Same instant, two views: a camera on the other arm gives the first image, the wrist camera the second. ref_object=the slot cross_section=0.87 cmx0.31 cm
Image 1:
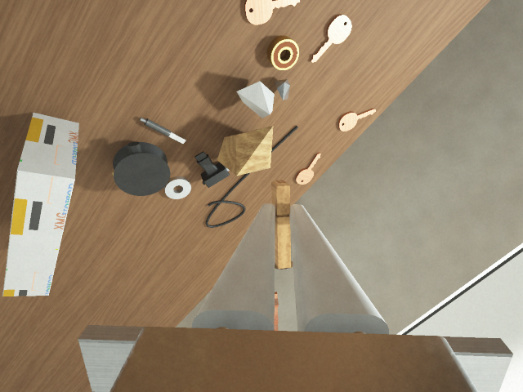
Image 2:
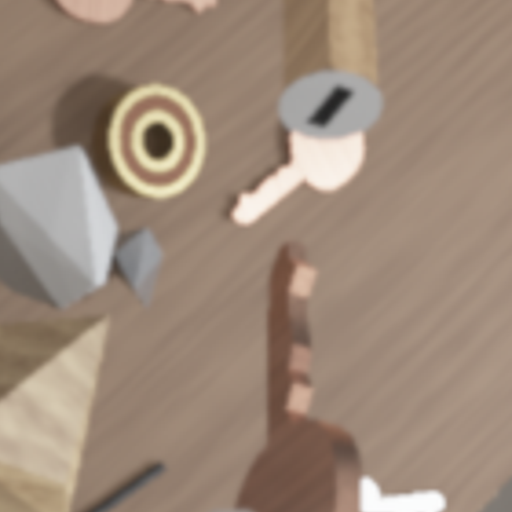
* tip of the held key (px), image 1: (274, 292)
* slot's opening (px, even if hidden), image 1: (281, 264)
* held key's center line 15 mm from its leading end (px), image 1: (275, 315)
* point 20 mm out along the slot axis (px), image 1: (282, 295)
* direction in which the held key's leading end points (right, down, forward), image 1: [-0.01, -0.98, -0.22]
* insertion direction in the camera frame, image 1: [-0.03, -0.98, -0.21]
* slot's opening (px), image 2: (330, 106)
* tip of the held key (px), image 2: (292, 246)
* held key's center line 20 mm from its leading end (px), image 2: (291, 374)
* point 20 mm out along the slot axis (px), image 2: (334, 224)
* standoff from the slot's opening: 21.0 mm
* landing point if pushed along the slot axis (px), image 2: (289, 124)
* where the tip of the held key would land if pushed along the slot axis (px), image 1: (274, 260)
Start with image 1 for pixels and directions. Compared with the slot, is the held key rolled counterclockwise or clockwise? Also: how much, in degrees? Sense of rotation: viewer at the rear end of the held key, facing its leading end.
1° clockwise
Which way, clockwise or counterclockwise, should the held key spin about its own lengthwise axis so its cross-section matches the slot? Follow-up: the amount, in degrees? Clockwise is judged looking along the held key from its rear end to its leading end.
1° counterclockwise
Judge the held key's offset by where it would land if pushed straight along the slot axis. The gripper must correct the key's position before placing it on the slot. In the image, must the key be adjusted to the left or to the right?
To the right
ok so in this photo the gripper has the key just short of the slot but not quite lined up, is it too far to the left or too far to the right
too far to the left
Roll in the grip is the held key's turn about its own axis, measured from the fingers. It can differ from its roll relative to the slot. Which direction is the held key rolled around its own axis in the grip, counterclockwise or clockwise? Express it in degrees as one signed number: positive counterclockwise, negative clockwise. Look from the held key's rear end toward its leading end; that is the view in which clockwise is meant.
-28
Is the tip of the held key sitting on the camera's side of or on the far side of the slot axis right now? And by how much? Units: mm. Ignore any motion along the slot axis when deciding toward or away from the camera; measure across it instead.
4.7 mm to the far side
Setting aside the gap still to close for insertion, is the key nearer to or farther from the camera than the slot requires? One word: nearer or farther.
farther
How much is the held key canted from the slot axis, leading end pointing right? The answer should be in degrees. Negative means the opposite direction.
1
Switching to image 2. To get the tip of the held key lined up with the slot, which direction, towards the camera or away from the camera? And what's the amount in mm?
3.2 mm towards
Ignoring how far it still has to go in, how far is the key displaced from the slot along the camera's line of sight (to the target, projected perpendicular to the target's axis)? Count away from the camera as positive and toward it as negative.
+3.2 mm
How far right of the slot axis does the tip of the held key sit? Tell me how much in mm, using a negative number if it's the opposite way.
-5.7
